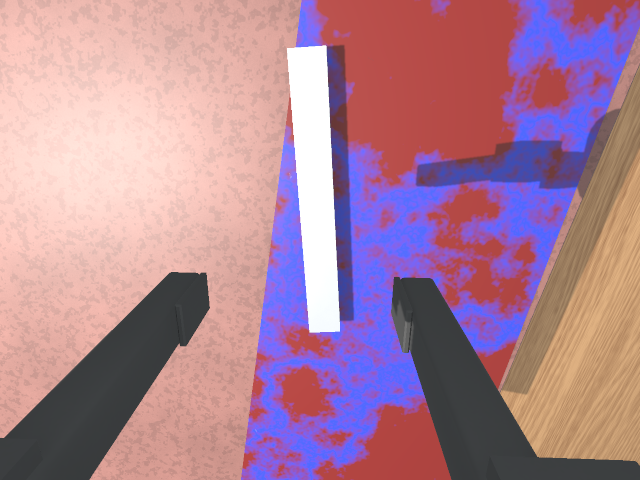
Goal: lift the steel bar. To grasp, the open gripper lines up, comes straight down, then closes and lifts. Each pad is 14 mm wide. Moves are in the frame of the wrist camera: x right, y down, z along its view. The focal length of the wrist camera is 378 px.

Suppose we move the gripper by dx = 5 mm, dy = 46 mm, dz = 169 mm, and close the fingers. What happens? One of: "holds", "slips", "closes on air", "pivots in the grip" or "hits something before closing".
pivots in the grip
